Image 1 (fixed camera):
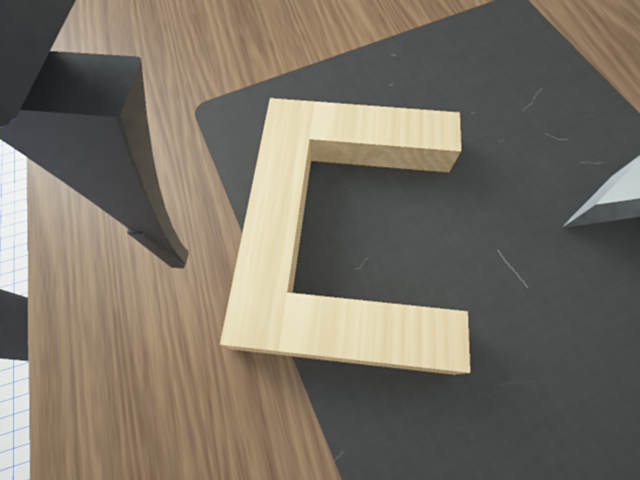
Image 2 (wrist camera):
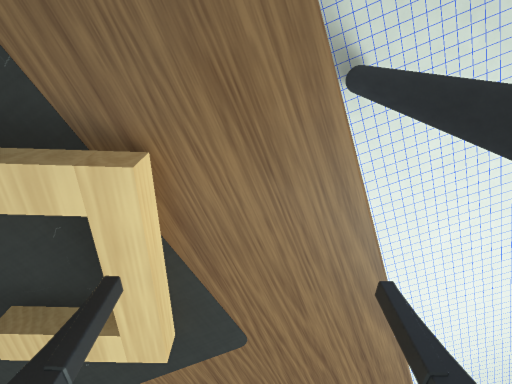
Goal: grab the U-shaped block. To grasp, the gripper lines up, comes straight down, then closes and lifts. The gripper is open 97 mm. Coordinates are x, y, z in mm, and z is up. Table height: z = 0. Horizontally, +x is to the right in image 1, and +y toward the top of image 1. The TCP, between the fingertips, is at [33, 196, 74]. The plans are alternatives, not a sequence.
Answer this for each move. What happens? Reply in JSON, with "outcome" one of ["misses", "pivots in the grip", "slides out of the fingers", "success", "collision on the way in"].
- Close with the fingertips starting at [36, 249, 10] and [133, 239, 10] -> {"outcome": "success"}
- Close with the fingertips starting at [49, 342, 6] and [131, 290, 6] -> {"outcome": "collision on the way in"}
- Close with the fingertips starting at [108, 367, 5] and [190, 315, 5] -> {"outcome": "collision on the way in"}
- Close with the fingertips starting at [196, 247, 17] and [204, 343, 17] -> {"outcome": "success"}
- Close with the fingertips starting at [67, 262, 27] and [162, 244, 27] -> {"outcome": "misses"}
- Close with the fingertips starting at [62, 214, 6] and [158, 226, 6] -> {"outcome": "success"}
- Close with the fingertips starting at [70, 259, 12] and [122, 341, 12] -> {"outcome": "slides out of the fingers"}
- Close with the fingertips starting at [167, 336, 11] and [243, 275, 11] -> {"outcome": "slides out of the fingers"}
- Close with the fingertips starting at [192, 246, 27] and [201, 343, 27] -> {"outcome": "misses"}
